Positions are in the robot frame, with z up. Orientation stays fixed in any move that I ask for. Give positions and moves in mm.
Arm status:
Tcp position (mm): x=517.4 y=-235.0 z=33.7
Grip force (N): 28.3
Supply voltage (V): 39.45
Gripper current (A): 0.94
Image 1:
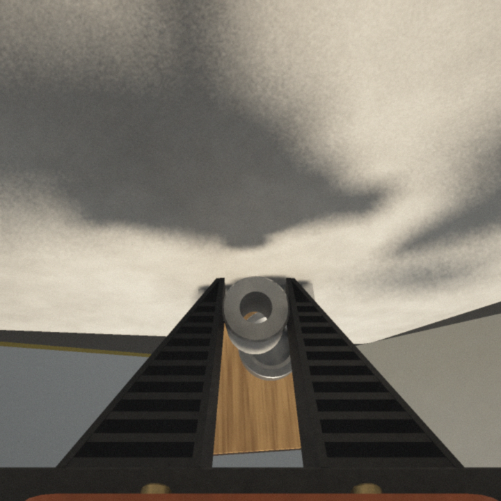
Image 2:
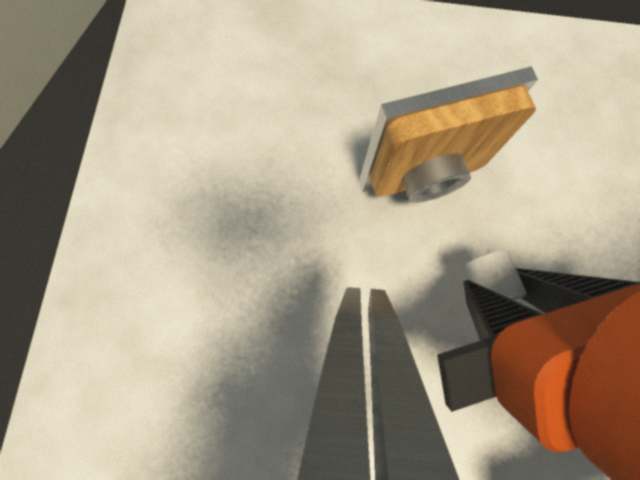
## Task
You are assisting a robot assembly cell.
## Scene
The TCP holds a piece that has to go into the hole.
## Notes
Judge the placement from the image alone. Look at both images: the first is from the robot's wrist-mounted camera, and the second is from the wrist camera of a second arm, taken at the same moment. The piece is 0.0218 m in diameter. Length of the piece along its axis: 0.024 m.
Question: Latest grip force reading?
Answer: 28.3 N
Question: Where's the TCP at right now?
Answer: x=517.4 y=-235.0 z=33.7
